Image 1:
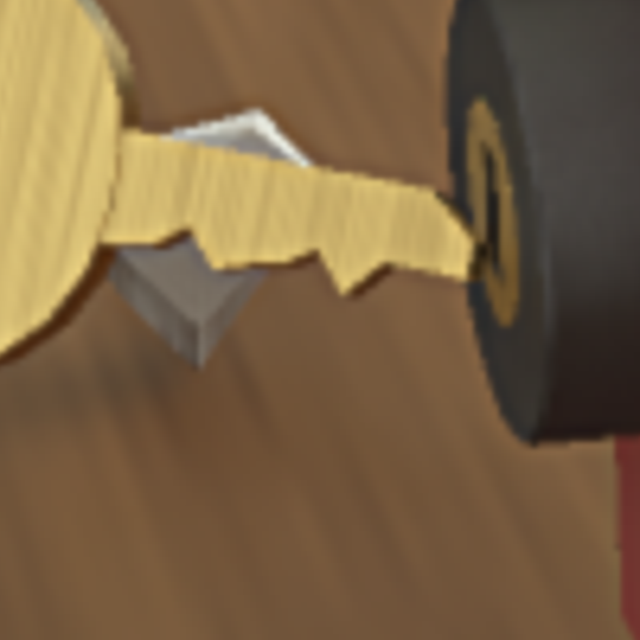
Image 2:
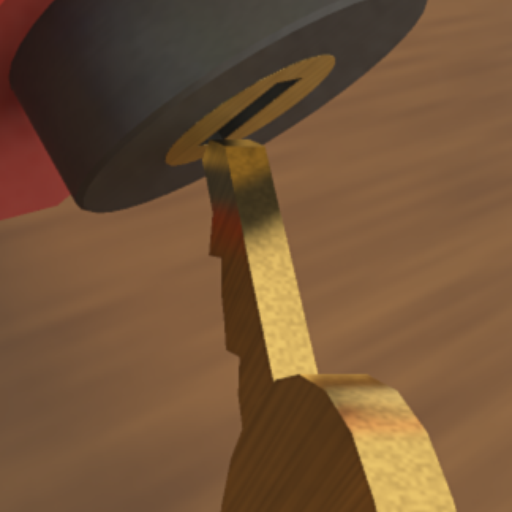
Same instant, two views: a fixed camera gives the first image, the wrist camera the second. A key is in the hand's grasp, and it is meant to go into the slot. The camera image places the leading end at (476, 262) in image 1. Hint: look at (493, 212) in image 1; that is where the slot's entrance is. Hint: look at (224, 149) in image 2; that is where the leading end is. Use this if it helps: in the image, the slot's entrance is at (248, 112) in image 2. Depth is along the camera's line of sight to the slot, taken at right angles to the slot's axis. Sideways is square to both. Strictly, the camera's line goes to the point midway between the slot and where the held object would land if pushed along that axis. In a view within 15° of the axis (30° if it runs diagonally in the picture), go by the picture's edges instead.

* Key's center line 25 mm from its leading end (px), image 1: (81, 182)
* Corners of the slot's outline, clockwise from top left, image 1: (484, 139), (497, 162), (502, 286), (489, 262)
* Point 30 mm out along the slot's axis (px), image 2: (472, 488)
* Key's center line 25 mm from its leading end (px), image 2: (287, 451)
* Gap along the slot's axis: 1.1 mm
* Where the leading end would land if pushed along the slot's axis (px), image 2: (217, 136)
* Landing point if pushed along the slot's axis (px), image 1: (495, 260)
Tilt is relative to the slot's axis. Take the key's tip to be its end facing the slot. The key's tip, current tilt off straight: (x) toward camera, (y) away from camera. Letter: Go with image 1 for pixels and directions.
x
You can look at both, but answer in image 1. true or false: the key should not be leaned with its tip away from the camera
false
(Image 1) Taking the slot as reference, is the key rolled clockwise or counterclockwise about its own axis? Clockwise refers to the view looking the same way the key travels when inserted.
Counterclockwise
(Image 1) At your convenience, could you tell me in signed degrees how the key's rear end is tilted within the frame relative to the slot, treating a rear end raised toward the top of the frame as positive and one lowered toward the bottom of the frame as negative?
+16°
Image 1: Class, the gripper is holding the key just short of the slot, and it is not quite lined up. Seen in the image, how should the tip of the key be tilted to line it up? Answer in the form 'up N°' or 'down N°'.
up 16°
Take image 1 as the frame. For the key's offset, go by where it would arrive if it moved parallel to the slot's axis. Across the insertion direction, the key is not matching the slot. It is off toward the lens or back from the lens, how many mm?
Back from the lens, 1.3 mm.
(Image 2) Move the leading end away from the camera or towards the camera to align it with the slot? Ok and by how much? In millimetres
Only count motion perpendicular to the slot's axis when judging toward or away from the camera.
Towards, 1.6 mm
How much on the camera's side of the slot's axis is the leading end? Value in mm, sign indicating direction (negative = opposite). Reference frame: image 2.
-1.6
